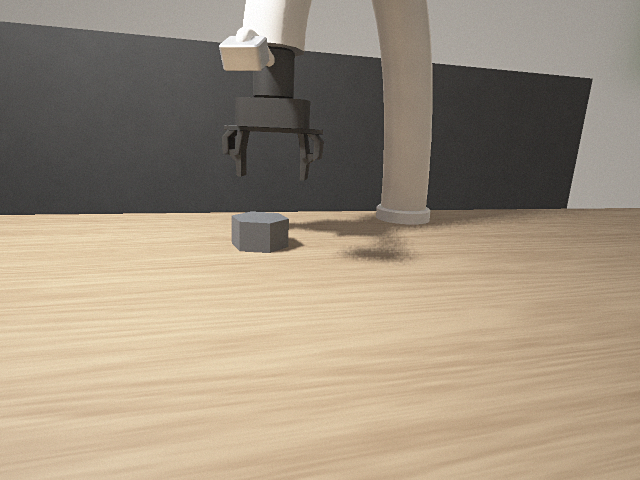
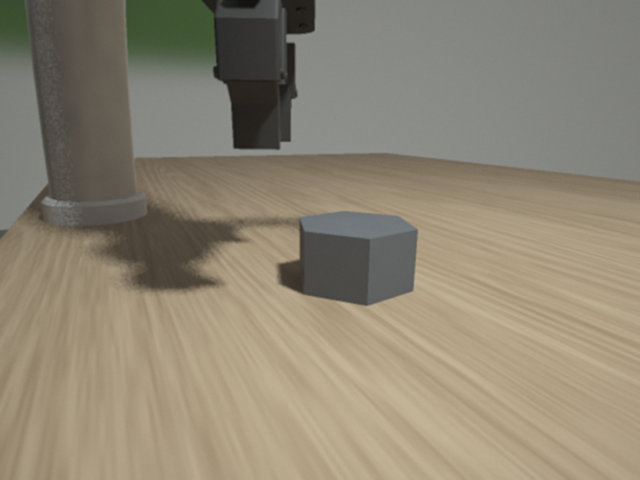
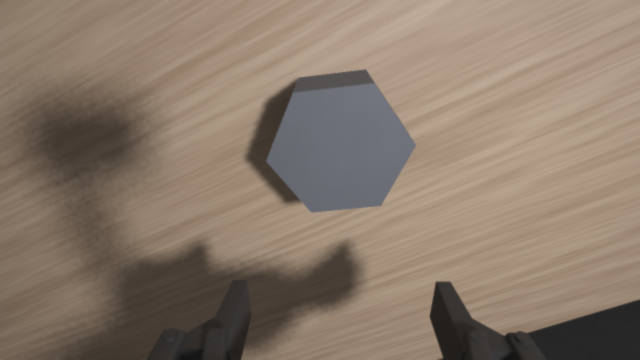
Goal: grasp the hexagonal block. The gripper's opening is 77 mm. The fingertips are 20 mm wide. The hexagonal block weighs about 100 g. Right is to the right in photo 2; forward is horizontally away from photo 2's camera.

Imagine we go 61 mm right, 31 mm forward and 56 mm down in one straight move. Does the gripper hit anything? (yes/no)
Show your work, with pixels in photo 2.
Path of the gripper's tip: (267, 144) to (368, 232)
Height above the table: 78 mm to 22 mm
After 67 mm, a finger hits the hexagonal block at (371, 229).
Answer: yes
